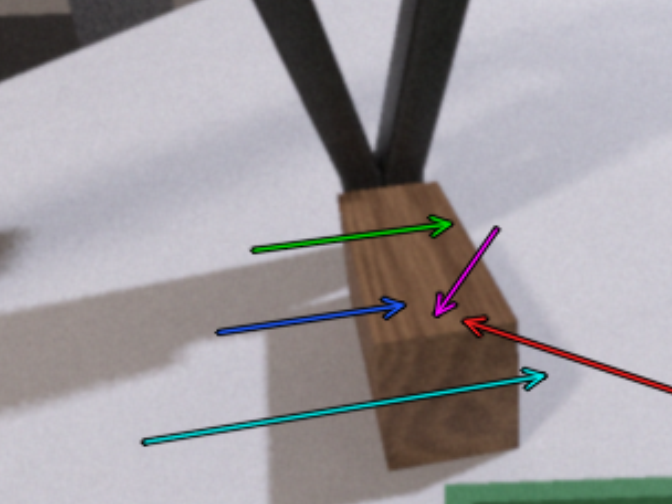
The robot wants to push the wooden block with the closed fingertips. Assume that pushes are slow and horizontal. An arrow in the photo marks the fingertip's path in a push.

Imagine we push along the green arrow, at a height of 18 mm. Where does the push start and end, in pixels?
From (253, 250) to (449, 224)

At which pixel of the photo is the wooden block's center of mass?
(416, 305)

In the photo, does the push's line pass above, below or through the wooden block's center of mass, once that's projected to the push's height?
Above it

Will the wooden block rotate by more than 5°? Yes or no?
Yes
